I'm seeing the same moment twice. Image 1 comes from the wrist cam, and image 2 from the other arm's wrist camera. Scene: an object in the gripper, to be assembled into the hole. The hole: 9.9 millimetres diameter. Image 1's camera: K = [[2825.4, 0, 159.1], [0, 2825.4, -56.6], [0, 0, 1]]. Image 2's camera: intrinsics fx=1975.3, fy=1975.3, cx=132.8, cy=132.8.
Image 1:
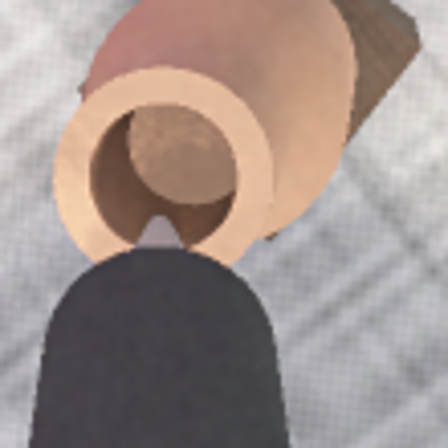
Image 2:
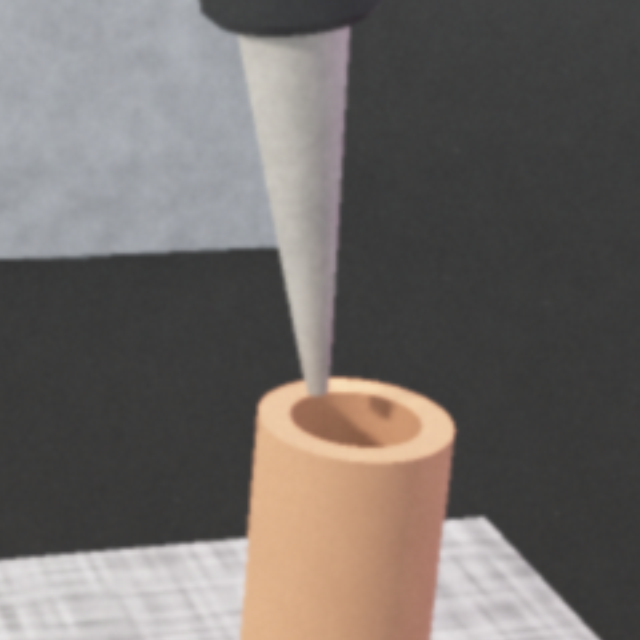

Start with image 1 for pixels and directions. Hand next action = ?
Swing the object's tail end 5° left and 7° up in the image, pivoting on its tip. Shift the object 3.1 mm up in the image. Then push it straight in.
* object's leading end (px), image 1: [159, 227]
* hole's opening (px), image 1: [163, 177]
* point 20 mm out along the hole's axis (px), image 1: [136, 211]
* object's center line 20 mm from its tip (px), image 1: [159, 310]
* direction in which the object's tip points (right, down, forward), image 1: [0.00, -0.14, 0.99]
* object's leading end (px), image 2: [317, 390]
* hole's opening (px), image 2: [355, 418]
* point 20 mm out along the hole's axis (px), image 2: [380, 163]
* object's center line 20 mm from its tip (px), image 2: [300, 138]
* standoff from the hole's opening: 1.5 mm
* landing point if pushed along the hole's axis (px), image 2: [316, 409]
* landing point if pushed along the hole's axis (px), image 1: [161, 225]
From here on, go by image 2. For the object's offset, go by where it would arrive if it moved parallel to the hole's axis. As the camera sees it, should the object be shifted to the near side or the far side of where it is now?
the near side
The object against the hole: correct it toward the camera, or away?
toward the camera
